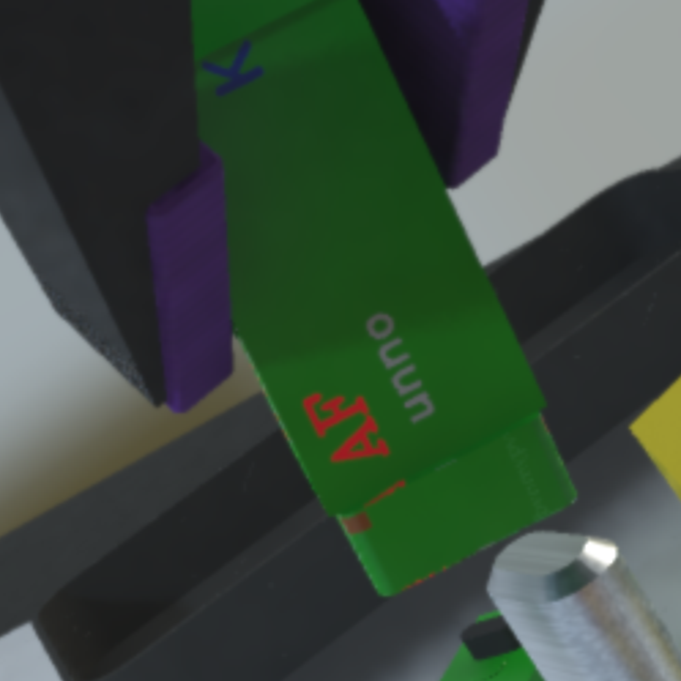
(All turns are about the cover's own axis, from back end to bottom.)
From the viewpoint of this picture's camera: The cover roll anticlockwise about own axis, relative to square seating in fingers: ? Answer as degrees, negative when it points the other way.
-21.2

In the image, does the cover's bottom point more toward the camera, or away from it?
Away

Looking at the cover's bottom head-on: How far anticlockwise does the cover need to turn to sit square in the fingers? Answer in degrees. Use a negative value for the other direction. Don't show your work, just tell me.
-21.2

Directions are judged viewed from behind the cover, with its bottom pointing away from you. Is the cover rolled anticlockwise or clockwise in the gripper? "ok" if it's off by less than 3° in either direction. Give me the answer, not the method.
Clockwise

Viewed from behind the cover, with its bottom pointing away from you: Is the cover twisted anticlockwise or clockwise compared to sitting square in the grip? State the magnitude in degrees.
Clockwise, 21.2°
